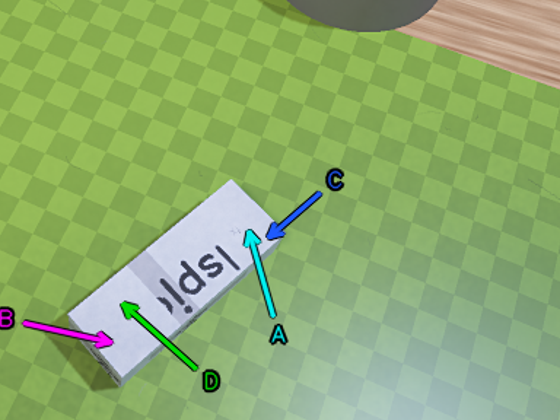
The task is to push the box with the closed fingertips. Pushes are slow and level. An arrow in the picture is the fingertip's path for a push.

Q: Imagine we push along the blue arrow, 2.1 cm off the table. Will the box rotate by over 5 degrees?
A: No.
